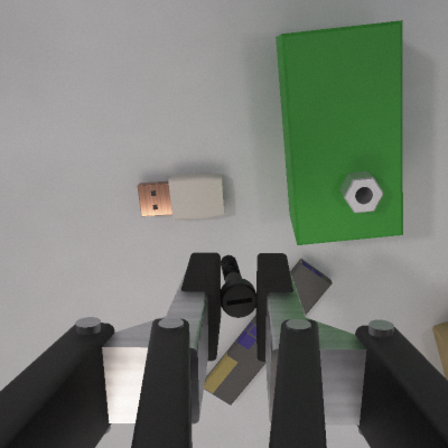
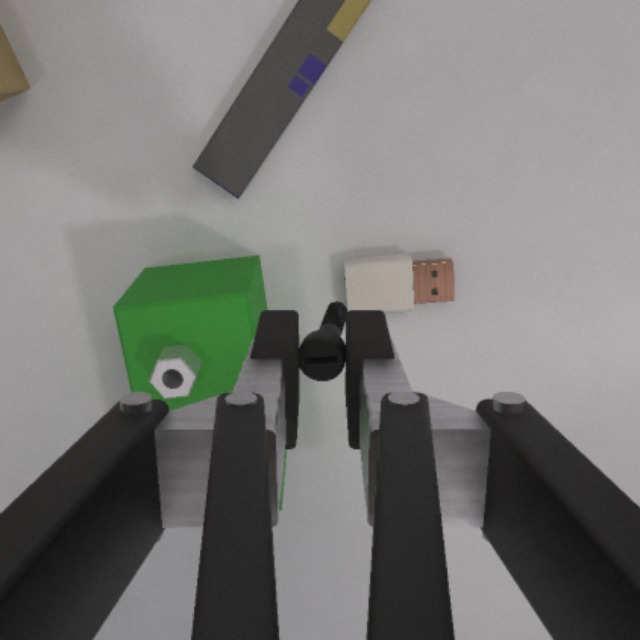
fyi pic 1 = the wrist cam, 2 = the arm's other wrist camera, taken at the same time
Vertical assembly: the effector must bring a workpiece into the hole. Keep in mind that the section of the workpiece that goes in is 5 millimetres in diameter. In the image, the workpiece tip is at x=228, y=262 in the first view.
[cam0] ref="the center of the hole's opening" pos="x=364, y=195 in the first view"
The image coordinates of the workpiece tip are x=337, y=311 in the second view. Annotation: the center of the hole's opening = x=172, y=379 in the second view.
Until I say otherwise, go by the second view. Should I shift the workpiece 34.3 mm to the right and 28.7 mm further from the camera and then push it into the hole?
Not yet. That move goes the wrong way. Swing the workpiece's tail end 7 degrees to the right and 2 degrees nearer to the camera, pivoting on its leading end. Move the workpiece 34.3 mm to the left and 28.7 mm further from the camera. Then guide it straight in.

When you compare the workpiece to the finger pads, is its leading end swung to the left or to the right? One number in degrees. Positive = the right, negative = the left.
+7
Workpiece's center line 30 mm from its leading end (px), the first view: x=239, y=300
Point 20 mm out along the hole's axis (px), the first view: x=377, y=212
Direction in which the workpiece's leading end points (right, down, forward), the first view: [-0.12, -0.38, 0.92]
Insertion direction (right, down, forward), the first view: [0.00, -0.39, 0.92]
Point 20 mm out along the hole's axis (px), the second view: x=156, y=413
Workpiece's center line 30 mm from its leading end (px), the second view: x=321, y=358
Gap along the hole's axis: 6.0 mm
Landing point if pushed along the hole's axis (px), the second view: x=336, y=303
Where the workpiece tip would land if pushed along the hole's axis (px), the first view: x=229, y=256
